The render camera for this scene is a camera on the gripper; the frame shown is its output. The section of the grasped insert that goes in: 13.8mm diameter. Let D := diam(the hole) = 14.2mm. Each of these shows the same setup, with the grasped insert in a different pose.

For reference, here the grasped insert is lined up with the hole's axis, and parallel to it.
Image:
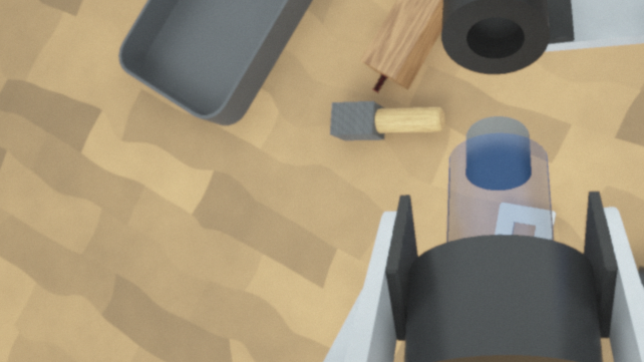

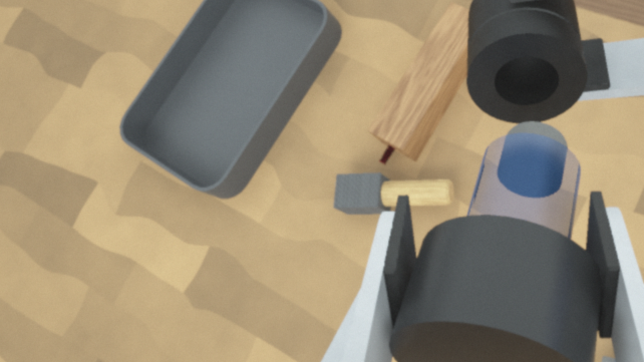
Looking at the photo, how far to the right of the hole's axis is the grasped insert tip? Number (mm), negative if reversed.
1.2
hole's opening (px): (526, 81)
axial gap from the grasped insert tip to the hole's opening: 9.7 mm

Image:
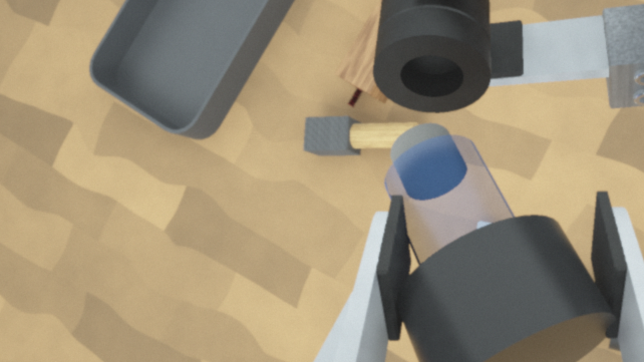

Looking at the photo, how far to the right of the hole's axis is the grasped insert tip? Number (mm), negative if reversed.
-1.9

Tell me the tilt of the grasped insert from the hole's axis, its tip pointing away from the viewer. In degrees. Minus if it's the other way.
4
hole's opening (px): (432, 77)
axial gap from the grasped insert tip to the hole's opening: 14.9 mm

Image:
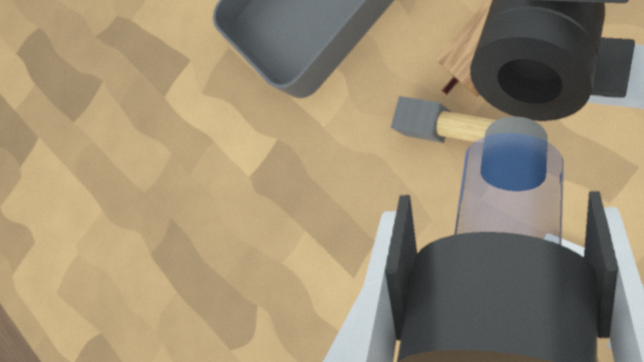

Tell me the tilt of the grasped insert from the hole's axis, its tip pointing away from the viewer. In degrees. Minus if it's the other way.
1
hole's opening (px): (529, 82)
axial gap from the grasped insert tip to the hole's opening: 8.6 mm

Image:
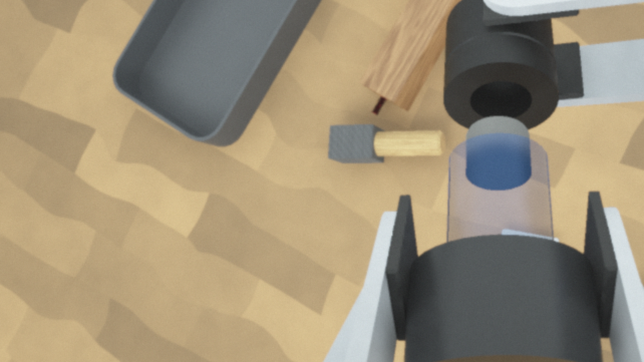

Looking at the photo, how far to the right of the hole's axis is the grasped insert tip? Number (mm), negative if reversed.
-0.9

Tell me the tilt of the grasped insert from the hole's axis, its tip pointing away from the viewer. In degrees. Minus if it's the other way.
0
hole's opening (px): (500, 101)
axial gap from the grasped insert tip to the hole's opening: 10.3 mm

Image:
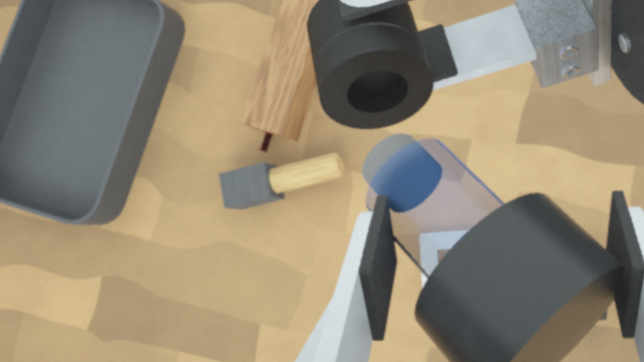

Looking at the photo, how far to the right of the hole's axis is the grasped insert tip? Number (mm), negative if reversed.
-1.3

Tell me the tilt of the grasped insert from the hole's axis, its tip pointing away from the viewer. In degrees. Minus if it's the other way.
1
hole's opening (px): (378, 92)
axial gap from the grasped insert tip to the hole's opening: 18.0 mm

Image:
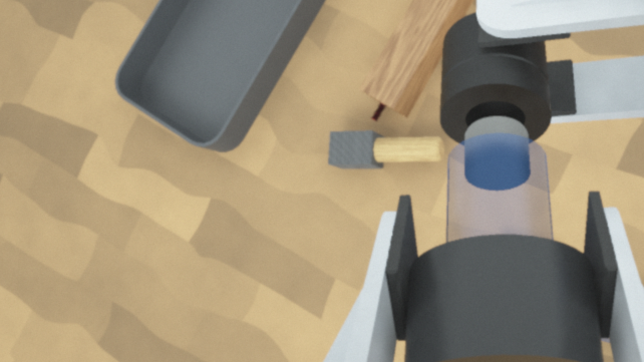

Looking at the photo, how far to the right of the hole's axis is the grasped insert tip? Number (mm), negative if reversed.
0.1

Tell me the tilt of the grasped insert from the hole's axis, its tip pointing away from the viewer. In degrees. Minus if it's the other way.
0
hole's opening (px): (495, 119)
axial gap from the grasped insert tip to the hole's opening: 9.7 mm
